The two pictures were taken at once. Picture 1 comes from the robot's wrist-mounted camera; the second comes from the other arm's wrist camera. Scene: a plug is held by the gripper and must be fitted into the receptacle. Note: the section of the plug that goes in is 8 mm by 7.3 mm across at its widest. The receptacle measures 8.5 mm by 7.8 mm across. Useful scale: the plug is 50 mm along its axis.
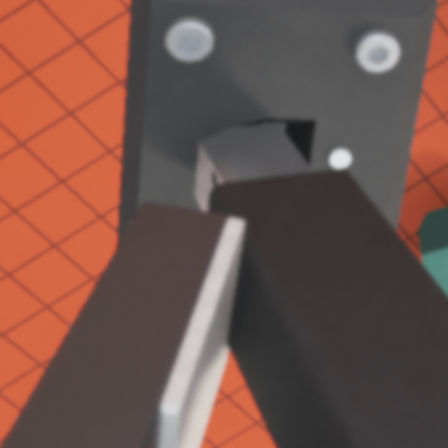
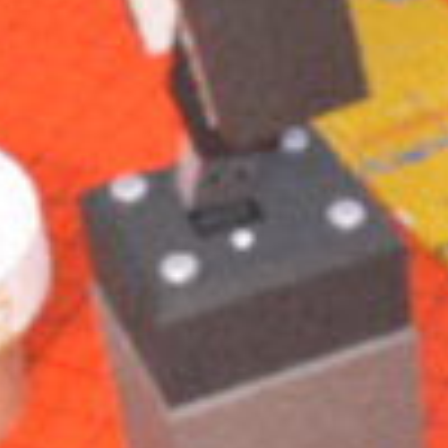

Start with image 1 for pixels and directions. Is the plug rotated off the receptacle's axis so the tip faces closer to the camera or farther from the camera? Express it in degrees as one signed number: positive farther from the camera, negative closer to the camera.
7
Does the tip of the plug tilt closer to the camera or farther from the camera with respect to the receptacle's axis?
farther
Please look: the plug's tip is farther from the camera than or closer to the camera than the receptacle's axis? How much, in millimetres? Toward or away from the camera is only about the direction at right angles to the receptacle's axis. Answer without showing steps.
0 mm
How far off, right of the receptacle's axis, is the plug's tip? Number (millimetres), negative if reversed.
-3
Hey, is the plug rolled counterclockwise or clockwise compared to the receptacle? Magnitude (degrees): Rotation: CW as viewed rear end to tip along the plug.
clockwise, 1°
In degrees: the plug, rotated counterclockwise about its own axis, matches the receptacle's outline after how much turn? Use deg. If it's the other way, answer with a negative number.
1
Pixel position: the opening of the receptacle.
(271, 154)
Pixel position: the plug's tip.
(235, 163)
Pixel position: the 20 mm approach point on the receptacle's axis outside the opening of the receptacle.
(272, 299)
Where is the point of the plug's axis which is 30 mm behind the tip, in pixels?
(353, 352)
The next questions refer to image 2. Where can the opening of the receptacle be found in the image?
(222, 210)
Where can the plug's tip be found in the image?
(210, 184)
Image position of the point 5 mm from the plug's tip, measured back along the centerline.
(215, 157)
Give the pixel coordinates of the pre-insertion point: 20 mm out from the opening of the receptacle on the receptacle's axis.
(202, 71)
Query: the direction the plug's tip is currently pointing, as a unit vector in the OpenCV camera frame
[-0.29, 0.54, 0.79]
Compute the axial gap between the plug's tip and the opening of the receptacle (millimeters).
2 mm
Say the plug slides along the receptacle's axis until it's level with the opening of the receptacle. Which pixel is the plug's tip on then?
(212, 195)
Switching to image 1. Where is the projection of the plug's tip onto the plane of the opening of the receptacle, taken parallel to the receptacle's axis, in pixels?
(235, 153)
